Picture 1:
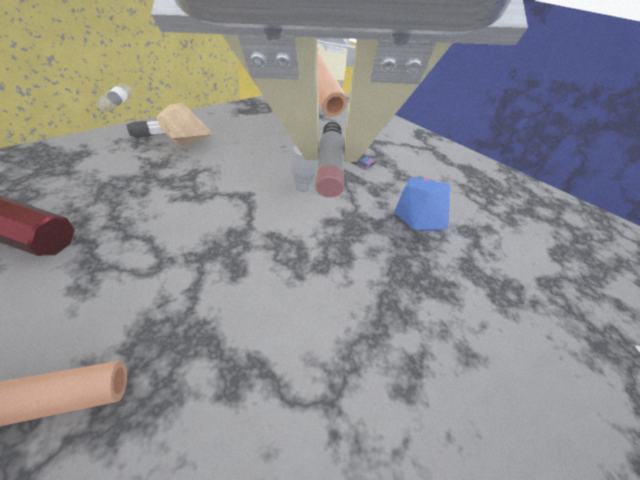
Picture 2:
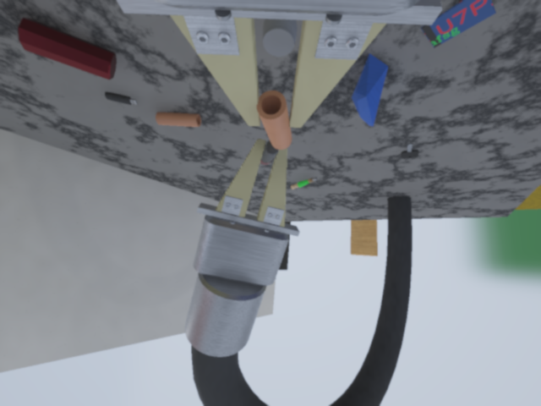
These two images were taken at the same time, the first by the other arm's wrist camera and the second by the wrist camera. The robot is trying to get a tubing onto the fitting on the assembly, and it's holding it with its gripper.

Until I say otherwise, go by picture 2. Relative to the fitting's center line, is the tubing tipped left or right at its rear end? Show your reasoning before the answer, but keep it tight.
Leading end at (281, 139)
50 mm back along its center line: (272, 109)
If it were straight, that would be at (303, 108)
The difference has a component of 29.7 px left
At about 1.72 px/mm, that's 29.7 / 1.72 = 17.3 mm
Its rear end leans asin(17.3 / 50) = 20° that way, so its leading end points right
So: left
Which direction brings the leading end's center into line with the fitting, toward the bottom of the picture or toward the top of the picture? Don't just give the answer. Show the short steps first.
Leading end at (281, 139), fitting at (275, 142)
Gap along the axis ≈ 18.7 mm
Pushed straight on, it lands at (275, 147)
Its miss has a component of 4.4 px toward the bottom of the picture
Scale that way ≈ 1.15 px/mm
Offset = 4.4 / 1.15 = 3.8 mm
So: up
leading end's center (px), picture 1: (334, 105)
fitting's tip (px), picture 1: (332, 127)
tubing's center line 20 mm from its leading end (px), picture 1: (325, 87)
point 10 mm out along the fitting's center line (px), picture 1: (332, 118)
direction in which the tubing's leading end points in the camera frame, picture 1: [0.29, 0.81, -0.51]
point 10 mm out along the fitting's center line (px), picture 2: (278, 138)
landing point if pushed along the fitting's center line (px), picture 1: (334, 121)
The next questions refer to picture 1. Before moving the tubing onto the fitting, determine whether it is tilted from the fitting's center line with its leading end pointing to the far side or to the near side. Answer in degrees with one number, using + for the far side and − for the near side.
5
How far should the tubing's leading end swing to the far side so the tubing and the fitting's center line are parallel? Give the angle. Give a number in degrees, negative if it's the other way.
-5
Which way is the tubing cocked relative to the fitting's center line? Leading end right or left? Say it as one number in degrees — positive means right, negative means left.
20
